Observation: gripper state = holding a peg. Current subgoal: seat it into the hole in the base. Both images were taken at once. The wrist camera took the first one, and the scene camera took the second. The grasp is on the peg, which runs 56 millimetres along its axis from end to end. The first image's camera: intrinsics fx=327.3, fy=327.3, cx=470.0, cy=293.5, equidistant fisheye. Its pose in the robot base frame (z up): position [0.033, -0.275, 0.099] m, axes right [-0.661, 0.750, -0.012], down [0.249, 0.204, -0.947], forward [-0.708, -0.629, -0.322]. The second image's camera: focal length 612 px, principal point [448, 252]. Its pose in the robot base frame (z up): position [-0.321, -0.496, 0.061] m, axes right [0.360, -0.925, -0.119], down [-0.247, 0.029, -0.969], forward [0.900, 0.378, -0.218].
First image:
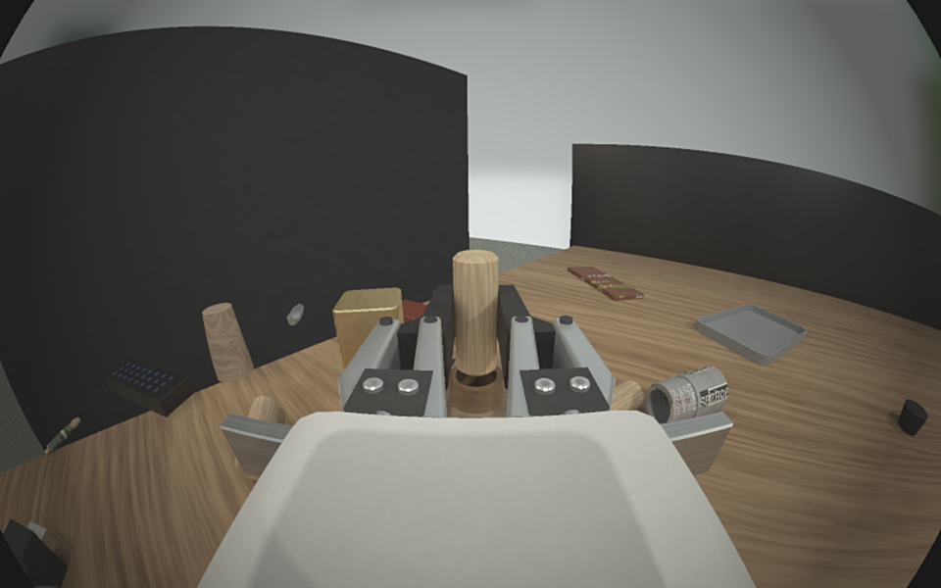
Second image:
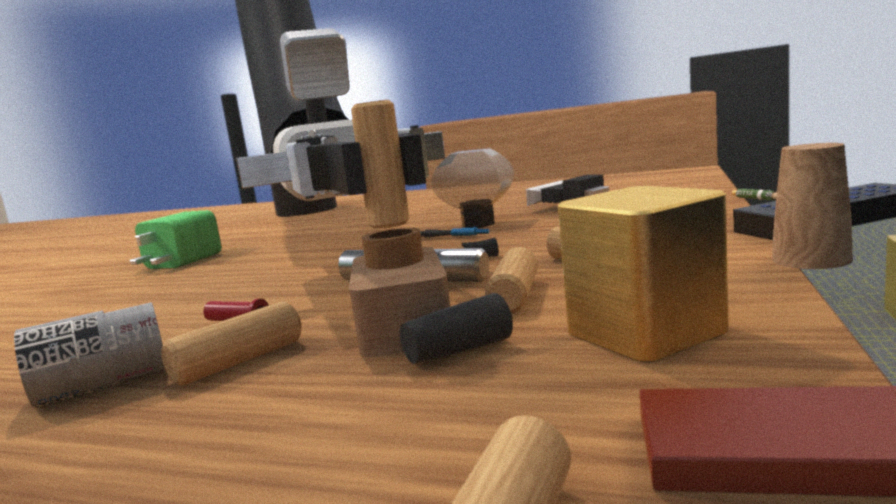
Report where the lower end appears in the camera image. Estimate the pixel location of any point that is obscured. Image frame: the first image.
[476, 367]
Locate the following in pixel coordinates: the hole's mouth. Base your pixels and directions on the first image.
[476, 375]
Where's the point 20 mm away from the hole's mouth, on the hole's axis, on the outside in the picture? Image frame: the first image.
[475, 339]
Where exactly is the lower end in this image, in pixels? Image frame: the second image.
[389, 225]
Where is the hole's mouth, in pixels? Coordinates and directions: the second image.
[390, 233]
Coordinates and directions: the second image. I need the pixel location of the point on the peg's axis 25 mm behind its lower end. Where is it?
[381, 171]
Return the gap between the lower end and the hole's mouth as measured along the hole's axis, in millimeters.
4.1
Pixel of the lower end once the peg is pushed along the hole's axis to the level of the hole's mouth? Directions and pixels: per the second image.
[390, 233]
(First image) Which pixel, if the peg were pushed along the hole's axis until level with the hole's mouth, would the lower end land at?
[476, 374]
